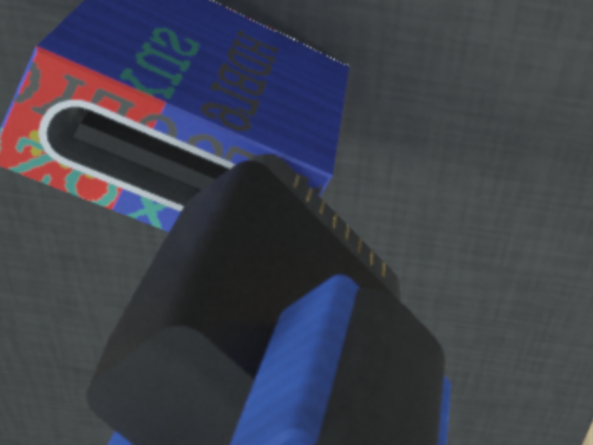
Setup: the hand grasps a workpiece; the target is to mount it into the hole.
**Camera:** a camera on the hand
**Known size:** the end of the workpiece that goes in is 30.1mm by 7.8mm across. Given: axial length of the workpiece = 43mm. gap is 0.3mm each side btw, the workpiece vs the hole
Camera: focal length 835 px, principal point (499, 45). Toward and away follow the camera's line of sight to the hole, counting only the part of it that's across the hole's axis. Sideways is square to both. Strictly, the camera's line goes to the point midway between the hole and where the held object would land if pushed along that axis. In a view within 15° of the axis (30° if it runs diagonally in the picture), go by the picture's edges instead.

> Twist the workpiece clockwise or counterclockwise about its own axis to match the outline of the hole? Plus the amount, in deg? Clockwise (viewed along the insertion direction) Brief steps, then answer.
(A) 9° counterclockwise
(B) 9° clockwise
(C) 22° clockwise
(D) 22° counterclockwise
Across its leading end, its midline runs from (247, 160) to (389, 303)
Matched to the hole, that would run from (222, 189) to (414, 277)
So it's rolled about 22° clockwise
Answer: D
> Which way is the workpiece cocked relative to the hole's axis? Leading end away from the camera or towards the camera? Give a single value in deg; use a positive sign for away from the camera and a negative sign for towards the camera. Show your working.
If it were straight, the workpiece would be seen about 36° from end-on
It's seen about 31° from end-on
Its back end leans 36 - 31 = 5° towards the camera, so its leading end points away from the camera
Answer: 5
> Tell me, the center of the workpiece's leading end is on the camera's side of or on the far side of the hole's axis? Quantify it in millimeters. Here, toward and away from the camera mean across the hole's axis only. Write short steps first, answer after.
Leading end at (321, 234), hole at (163, 169)
Gap along the axis ≈ 1.4 mm
Pushed straight in, it lands at (322, 228)
Its miss has a component of 18.4 px away from the camera
Scale that way ≈ 6.14 px/mm
Offset = 18.4 / 6.14 = 3.0 mm
Answer: Far side, 3.0 mm
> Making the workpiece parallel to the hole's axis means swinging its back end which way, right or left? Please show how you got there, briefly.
Leading end at (321, 234)
10 mm back along its center line: (311, 274)
If it were straight, that would be at (313, 280)
The difference has a component of 4.0 px left
At about 7.78 px/mm, that's 4.0 / 7.78 = 0.5 mm
Its back end leans asin(0.5 / 10) = 3° that way, so its leading end points right
Answer: Right
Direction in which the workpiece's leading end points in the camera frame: [-0.08, -0.31, 0.95]
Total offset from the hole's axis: 22.9 mm
